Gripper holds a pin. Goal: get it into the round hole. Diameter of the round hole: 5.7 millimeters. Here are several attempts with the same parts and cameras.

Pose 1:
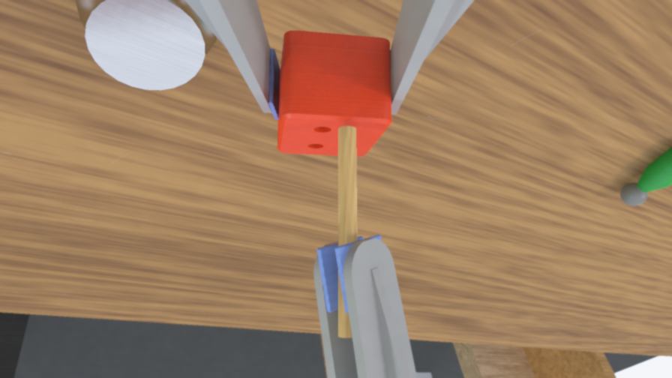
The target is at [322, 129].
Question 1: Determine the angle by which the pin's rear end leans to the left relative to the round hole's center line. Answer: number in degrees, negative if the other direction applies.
-0.2
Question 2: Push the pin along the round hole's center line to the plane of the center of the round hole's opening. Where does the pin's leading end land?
[347, 121]
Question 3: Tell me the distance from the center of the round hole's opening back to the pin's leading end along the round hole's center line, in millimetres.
2 mm

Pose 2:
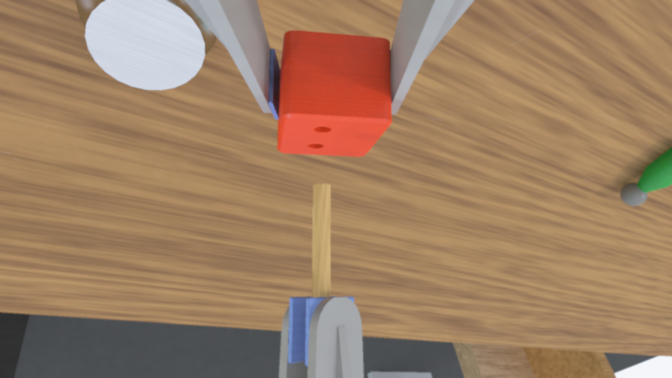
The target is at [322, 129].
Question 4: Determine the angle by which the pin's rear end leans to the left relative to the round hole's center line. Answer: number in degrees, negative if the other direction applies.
0.0
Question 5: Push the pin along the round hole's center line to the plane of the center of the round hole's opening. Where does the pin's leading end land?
[322, 129]
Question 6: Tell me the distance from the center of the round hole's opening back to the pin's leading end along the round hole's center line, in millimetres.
18 mm

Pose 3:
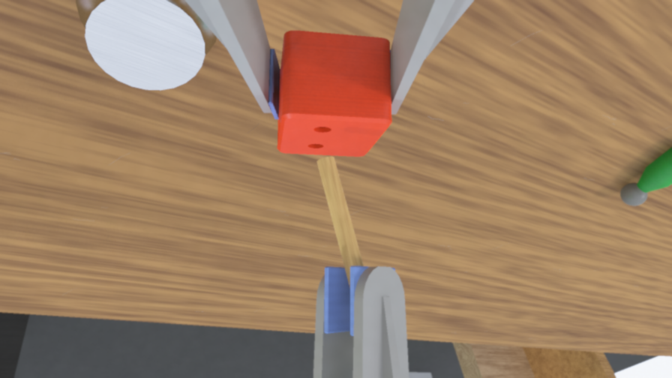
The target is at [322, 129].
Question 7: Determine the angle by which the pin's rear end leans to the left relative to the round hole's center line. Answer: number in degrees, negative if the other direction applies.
-14.9
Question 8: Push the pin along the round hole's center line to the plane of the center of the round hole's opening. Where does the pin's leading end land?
[325, 125]
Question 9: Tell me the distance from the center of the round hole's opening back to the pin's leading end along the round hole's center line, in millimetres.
11 mm

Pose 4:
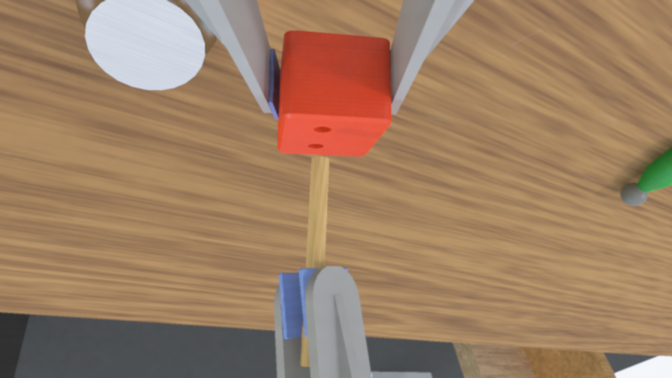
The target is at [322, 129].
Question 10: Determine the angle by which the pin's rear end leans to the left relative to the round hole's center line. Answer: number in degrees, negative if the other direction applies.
2.2
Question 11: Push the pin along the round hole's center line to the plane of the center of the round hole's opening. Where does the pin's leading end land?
[320, 126]
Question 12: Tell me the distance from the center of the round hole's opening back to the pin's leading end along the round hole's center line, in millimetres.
10 mm

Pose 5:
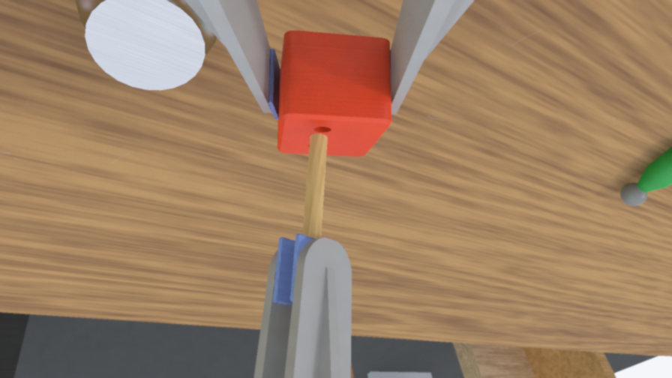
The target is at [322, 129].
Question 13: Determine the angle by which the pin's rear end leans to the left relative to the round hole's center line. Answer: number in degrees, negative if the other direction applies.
3.1
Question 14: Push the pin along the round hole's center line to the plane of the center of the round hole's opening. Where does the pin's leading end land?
[319, 128]
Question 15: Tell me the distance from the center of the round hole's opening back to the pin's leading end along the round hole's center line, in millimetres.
3 mm

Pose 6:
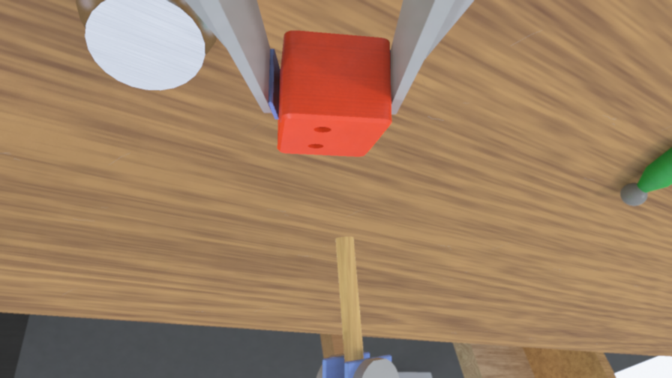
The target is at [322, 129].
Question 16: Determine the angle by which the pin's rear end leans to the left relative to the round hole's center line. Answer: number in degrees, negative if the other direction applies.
-4.4
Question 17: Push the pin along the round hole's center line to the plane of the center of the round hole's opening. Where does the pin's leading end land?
[344, 128]
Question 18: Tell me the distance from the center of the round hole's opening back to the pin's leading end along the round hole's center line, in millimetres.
35 mm

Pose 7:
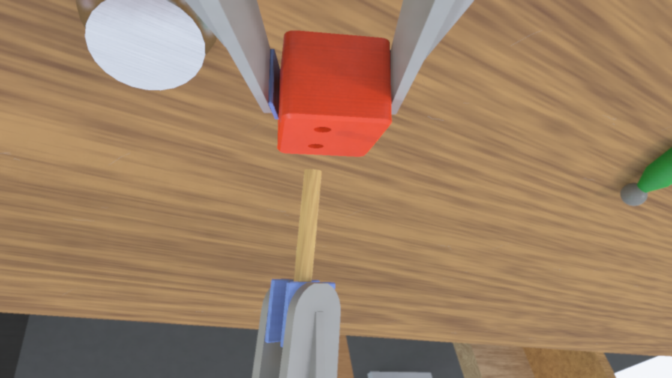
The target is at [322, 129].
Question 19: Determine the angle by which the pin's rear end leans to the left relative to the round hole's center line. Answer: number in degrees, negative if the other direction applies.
4.7
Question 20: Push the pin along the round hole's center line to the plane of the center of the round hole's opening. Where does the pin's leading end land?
[313, 128]
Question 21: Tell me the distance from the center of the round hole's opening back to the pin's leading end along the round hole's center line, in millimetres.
14 mm
